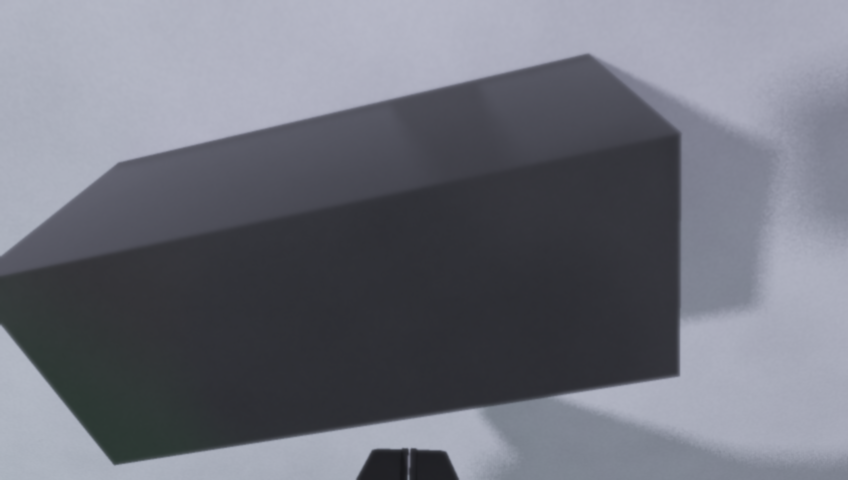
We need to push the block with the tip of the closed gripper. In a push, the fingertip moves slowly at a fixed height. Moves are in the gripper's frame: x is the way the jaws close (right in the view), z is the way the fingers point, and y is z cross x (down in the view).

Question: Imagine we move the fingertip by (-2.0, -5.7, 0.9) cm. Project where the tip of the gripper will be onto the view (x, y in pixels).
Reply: (285, 207)

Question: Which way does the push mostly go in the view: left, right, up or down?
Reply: up

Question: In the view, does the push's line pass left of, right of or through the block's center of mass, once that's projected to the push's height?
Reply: Left of it

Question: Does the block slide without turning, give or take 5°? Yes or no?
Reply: No
